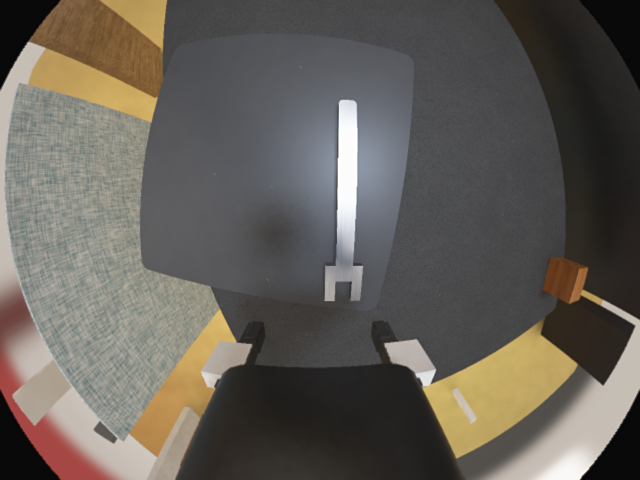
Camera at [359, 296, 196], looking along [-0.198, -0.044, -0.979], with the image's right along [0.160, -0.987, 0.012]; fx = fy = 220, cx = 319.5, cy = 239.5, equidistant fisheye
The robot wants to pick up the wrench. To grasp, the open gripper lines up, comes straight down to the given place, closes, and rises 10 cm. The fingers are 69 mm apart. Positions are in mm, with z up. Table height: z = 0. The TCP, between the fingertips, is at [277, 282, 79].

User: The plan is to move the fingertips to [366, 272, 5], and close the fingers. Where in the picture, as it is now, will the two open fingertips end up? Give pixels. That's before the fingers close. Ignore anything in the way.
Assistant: [305, 191] and [383, 192]

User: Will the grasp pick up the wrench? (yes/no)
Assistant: yes

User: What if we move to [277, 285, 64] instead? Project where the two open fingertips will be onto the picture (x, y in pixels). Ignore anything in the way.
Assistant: [265, 316] and [363, 316]

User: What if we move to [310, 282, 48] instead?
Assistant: [277, 266] and [372, 266]

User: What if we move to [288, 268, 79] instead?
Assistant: [288, 318] and [396, 314]

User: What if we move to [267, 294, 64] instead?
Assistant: [253, 325] and [348, 326]
